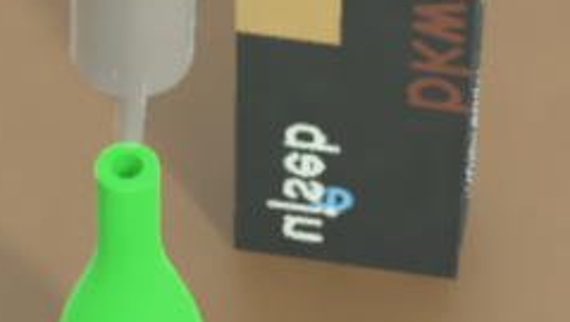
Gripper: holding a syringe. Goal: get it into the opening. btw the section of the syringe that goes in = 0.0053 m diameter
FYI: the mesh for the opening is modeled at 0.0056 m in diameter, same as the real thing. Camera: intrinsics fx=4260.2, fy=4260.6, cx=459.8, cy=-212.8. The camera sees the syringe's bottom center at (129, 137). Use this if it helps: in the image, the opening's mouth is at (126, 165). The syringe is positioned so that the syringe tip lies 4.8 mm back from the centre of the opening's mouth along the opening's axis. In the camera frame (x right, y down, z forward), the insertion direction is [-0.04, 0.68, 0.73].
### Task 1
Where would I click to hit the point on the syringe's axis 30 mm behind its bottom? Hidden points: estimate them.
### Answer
(133, 10)
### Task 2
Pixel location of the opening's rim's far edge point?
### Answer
(126, 152)
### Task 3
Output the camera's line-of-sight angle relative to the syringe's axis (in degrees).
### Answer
41°
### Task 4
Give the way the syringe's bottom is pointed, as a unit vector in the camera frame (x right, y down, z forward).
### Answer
[-0.07, 0.71, 0.70]
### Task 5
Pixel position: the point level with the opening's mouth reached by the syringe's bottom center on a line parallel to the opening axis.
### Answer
(129, 155)
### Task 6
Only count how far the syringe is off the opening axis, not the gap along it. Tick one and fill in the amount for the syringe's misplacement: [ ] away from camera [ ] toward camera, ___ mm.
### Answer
Away from camera, 2.1 mm
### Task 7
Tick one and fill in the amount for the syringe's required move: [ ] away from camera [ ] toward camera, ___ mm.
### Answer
Toward camera, 2.1 mm
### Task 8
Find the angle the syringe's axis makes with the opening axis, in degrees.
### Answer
3°
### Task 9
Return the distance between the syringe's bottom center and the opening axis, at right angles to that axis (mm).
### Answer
2.2 mm
